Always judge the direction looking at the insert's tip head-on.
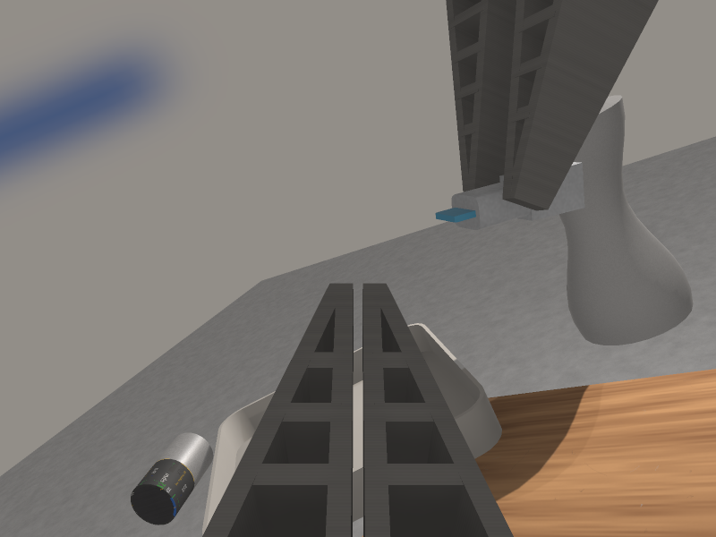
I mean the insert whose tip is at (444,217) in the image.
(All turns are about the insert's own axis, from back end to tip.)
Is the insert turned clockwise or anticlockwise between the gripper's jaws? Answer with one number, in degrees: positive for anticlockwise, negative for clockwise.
-9
